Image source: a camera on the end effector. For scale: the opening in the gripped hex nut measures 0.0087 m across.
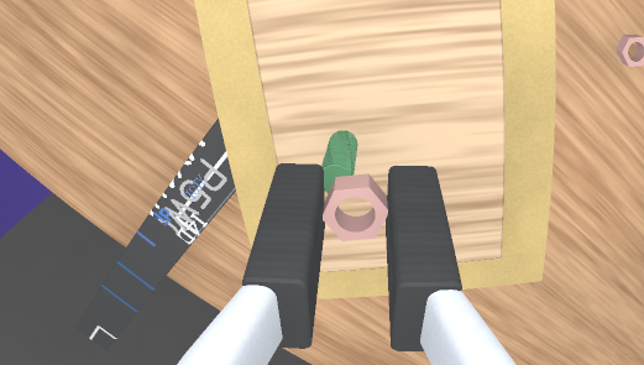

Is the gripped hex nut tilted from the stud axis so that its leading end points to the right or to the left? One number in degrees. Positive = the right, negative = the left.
-2
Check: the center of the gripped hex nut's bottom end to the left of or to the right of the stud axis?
Right
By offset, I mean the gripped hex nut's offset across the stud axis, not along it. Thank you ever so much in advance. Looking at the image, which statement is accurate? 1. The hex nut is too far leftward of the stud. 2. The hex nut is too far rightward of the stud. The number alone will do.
2
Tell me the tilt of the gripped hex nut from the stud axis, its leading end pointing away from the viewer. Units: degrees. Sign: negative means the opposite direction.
0
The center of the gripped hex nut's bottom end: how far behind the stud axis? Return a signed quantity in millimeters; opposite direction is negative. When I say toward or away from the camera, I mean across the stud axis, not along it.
3.7
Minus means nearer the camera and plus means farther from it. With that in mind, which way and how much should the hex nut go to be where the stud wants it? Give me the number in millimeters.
-3.7 mm
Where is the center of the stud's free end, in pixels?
(335, 180)
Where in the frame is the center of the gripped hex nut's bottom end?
(355, 200)
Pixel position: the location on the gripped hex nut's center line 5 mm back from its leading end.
(355, 211)
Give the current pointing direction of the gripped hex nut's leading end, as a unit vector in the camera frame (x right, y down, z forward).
[0.04, -0.43, 0.90]
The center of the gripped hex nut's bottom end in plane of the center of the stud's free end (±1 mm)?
Yes
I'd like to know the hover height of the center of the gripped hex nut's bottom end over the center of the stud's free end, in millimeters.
0.8
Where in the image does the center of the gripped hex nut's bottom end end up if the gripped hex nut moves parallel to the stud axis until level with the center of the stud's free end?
(355, 198)
